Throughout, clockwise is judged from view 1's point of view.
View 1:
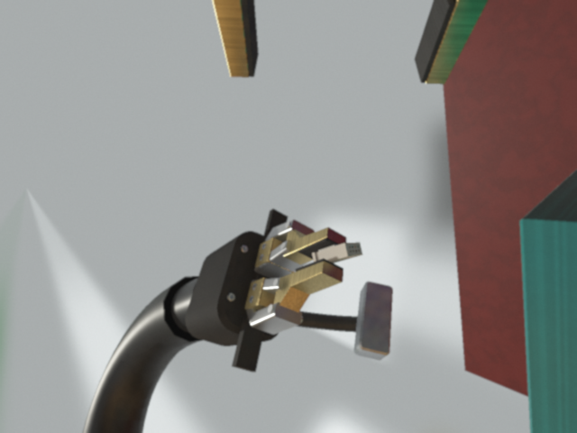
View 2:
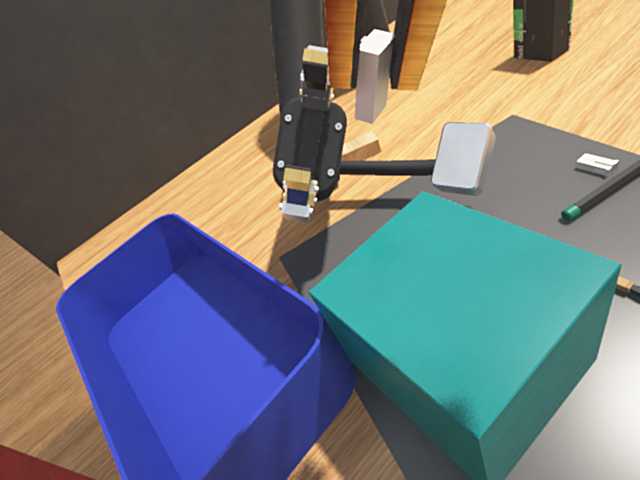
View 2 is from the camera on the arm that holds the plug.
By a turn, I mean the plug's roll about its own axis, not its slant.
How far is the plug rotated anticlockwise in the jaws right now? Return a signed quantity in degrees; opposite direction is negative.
26
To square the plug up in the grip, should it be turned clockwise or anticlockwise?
clockwise
